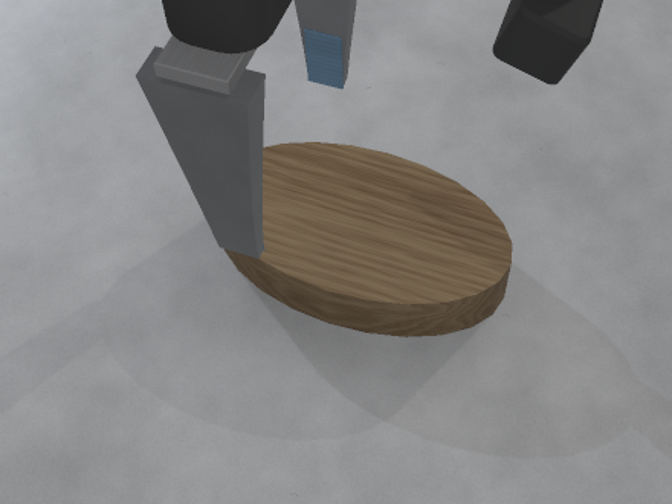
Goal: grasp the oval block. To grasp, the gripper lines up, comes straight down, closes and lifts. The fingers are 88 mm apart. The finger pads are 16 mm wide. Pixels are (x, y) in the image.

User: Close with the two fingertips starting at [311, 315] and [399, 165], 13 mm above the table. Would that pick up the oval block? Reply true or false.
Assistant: true
